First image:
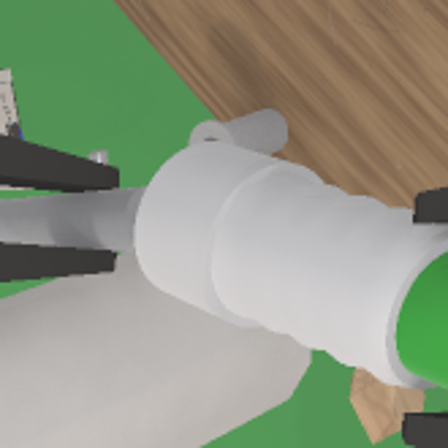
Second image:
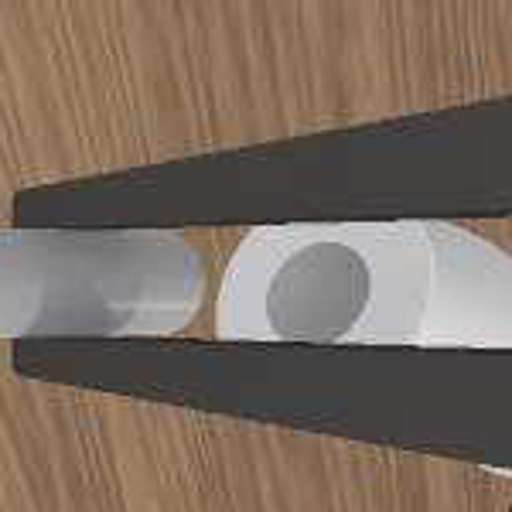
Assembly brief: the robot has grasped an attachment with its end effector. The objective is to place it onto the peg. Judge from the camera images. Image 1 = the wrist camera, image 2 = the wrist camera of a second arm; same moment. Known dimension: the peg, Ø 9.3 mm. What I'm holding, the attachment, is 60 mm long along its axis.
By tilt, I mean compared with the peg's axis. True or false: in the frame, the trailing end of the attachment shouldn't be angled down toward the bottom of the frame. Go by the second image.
True

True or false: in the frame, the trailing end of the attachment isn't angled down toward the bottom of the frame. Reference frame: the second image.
False
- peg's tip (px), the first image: (149, 218)
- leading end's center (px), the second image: (316, 294)
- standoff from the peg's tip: 1.49 cm
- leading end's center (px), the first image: (197, 219)
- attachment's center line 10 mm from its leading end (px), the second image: (387, 323)
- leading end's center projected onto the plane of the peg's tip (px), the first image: (126, 223)
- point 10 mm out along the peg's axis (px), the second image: (236, 282)

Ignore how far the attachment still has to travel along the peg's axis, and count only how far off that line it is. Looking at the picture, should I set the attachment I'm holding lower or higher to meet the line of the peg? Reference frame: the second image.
higher
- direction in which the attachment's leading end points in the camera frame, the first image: [-0.46, -0.34, 0.82]
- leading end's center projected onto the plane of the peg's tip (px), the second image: (201, 294)

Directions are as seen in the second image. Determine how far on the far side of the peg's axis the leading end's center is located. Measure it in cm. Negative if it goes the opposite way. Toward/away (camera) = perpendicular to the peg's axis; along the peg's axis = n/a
-0.44

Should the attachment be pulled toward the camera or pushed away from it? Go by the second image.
pushed
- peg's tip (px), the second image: (159, 282)
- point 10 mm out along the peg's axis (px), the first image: (197, 215)
